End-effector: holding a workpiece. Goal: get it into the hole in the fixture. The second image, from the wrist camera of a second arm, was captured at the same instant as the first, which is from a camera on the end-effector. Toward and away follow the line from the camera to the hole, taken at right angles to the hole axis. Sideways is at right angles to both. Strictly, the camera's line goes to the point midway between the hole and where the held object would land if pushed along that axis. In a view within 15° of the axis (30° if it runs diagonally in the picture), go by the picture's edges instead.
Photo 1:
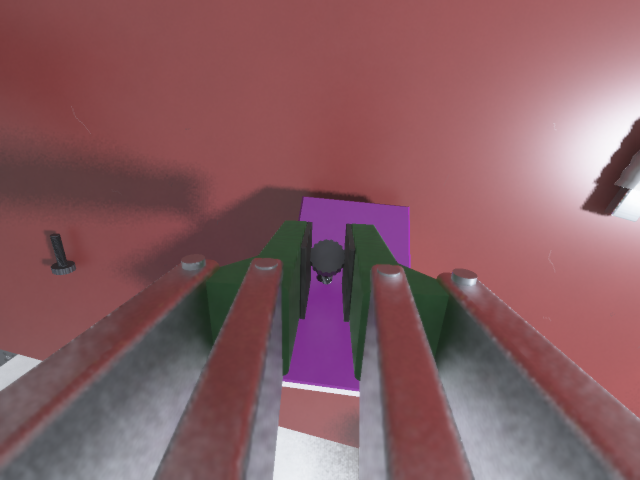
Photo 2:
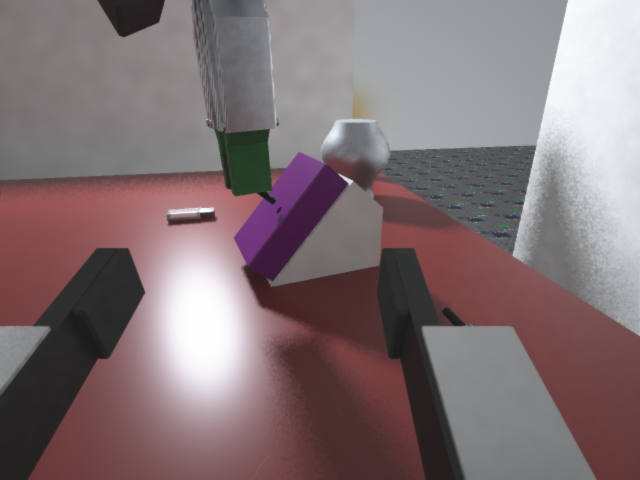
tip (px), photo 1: x=326, y=278
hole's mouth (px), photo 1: x=322, y=276
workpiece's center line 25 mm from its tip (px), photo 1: x=327, y=256
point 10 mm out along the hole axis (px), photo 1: x=322, y=268
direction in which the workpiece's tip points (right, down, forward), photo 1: [0.01, 0.42, 0.91]
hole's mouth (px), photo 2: x=279, y=210
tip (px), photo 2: x=274, y=201
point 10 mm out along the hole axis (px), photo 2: x=267, y=201
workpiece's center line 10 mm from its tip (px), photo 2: x=262, y=193
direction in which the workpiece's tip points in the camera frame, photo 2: [0.70, 0.50, 0.51]
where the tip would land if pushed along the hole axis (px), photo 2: x=280, y=206
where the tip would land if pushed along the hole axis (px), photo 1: x=326, y=282
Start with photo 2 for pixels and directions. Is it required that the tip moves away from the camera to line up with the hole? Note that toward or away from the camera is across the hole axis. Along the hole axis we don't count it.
no
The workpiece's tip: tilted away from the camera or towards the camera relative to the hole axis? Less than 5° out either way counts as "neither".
neither
